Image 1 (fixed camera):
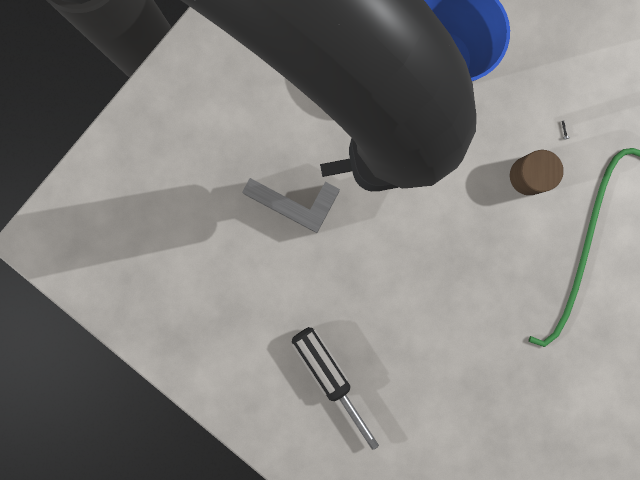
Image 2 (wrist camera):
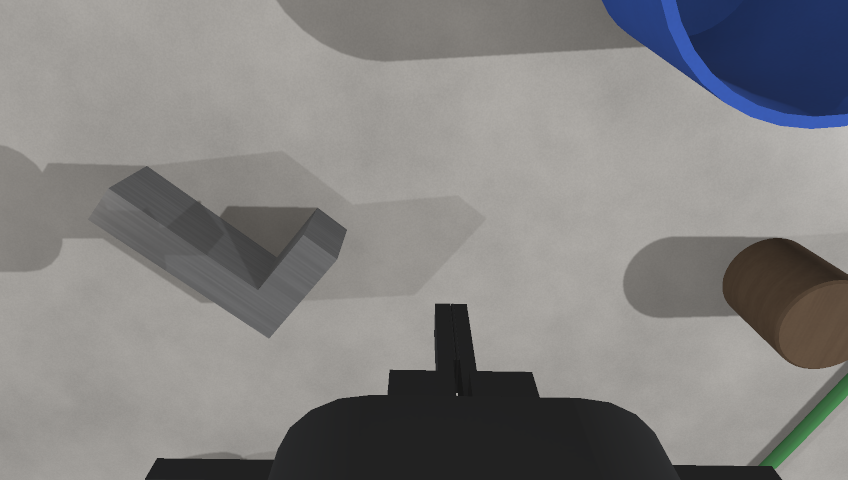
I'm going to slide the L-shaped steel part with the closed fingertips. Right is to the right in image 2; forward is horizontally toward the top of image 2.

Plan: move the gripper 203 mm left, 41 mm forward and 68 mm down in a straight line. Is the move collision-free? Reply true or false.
true
